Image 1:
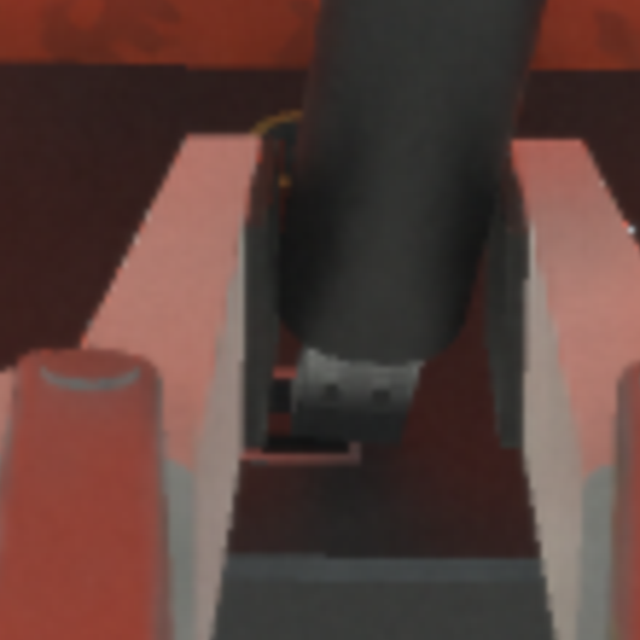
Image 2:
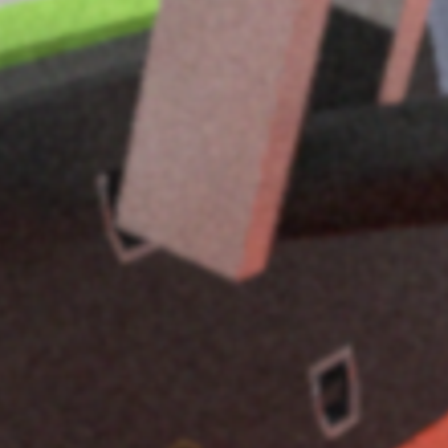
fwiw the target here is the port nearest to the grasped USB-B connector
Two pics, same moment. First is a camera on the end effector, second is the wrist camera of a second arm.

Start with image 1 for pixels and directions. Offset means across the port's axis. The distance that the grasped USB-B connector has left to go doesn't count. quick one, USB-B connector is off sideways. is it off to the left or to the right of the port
to the right
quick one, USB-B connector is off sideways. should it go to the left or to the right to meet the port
to the left
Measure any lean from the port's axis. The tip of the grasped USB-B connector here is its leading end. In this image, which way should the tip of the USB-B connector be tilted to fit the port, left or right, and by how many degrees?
Right, 7 degrees
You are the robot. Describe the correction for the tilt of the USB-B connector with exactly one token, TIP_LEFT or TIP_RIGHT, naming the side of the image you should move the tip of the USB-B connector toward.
TIP_RIGHT
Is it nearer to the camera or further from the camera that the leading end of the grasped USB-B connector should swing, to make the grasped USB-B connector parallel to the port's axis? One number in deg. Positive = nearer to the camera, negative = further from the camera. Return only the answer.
5
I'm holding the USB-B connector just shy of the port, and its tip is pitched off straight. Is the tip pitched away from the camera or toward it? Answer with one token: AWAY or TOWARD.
AWAY
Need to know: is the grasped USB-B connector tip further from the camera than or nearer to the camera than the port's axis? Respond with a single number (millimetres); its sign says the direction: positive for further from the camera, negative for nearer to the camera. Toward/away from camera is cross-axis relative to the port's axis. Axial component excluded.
-2.5
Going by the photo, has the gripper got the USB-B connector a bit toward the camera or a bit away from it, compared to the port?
A bit toward the camera, 2.5 mm.
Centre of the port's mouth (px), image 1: (291, 415)
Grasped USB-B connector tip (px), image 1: (346, 404)
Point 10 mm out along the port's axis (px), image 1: (289, 322)
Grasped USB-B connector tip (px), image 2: (136, 197)
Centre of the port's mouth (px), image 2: (132, 211)
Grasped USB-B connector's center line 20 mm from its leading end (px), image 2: (280, 180)
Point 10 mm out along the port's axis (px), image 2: (210, 208)
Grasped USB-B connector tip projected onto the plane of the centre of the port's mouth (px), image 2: (107, 199)
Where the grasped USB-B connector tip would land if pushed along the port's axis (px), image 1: (345, 438)
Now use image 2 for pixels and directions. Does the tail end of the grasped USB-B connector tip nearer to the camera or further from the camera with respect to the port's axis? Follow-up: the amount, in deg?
8° nearer
